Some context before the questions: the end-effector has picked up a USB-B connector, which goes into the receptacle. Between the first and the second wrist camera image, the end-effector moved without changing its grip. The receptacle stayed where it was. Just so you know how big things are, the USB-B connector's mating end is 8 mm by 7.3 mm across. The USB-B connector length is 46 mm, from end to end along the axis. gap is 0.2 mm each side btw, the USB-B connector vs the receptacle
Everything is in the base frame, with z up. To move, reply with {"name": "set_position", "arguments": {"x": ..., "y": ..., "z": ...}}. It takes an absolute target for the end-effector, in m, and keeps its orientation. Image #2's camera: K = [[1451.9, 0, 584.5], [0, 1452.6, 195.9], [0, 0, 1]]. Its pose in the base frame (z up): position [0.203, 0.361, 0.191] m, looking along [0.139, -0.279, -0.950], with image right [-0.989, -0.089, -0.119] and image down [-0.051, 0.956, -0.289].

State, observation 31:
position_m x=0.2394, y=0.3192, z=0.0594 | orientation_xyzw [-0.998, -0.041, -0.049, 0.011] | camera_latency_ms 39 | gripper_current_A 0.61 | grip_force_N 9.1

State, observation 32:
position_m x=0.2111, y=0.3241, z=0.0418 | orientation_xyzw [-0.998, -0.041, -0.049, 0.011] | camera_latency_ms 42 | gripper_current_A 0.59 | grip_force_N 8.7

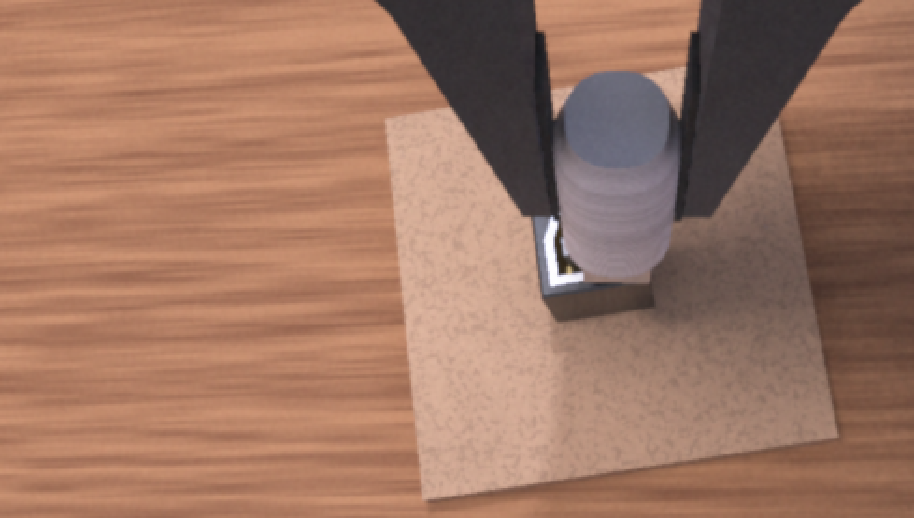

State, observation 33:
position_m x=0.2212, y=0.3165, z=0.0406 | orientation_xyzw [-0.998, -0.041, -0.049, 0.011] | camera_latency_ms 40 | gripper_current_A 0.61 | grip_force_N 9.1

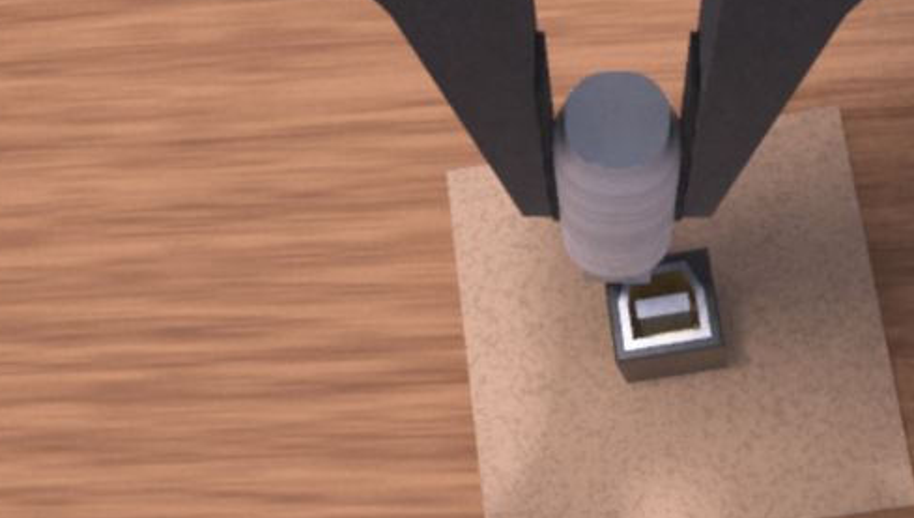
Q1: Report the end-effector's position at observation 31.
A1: x=0.2394, y=0.3192, z=0.0594

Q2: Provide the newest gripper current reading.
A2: 0.61 A
